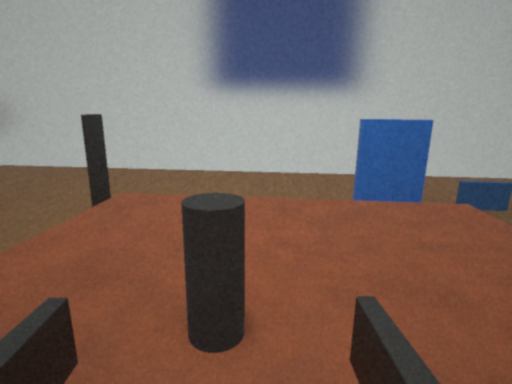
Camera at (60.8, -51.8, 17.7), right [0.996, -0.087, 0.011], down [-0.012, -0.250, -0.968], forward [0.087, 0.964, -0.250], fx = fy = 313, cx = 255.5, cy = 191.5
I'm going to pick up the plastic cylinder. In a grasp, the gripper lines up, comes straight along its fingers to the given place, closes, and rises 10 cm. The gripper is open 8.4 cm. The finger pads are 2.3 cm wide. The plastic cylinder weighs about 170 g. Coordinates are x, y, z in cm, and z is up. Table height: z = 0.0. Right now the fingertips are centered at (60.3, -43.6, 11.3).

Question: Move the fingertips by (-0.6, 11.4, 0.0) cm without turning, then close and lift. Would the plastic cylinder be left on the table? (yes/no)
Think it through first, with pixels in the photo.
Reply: Open fingertips: (147, 211) and (276, 212)
Their height above the table: 11.4 cm
Way in: clear.
Between the pads: nothing. They close 0.5 cm short of it.
Answer: yes

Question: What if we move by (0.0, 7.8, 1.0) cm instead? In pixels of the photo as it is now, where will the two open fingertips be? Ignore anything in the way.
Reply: (140, 215) and (298, 215)

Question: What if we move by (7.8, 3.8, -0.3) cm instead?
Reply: (300, 268) and (488, 268)

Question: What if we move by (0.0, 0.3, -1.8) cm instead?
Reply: (84, 373) and (344, 371)

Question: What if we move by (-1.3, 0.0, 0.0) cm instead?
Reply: (27, 333) and (310, 331)

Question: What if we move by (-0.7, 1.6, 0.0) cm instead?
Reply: (74, 301) and (317, 300)

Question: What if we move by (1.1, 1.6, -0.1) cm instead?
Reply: (126, 301) and (363, 300)
